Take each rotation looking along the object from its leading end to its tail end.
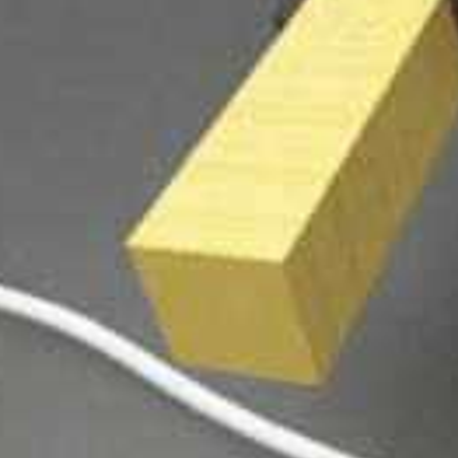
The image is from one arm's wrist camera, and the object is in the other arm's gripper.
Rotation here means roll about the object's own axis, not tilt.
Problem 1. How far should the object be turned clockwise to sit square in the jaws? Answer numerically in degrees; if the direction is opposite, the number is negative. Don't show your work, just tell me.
-9
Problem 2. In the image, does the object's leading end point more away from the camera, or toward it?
toward
